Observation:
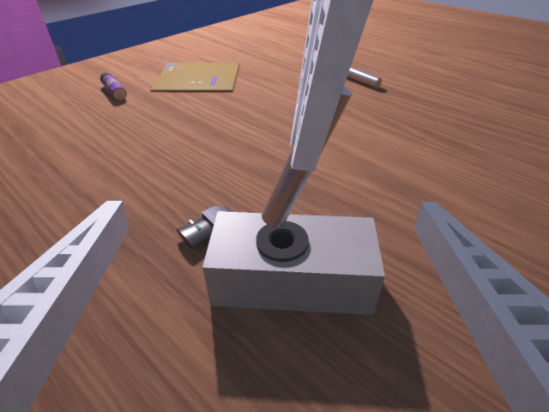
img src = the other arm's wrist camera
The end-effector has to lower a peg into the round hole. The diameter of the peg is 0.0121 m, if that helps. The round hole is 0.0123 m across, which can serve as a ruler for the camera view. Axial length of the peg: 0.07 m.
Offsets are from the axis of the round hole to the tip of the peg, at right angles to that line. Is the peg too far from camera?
No
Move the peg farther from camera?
Yes
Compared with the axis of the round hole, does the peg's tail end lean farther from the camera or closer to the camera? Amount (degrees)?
farther, 2°
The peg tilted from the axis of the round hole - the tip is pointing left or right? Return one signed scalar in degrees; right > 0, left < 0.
-21
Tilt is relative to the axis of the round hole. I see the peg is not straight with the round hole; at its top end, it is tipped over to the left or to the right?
It is tipped to the right.
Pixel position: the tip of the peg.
(273, 218)
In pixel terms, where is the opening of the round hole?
(282, 238)
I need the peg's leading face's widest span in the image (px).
25 px
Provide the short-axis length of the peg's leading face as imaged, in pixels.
15 px
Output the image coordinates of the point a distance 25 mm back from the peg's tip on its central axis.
(292, 179)
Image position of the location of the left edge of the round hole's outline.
(270, 238)
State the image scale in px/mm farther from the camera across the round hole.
1.4
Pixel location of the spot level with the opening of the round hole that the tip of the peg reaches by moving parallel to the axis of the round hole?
(273, 242)
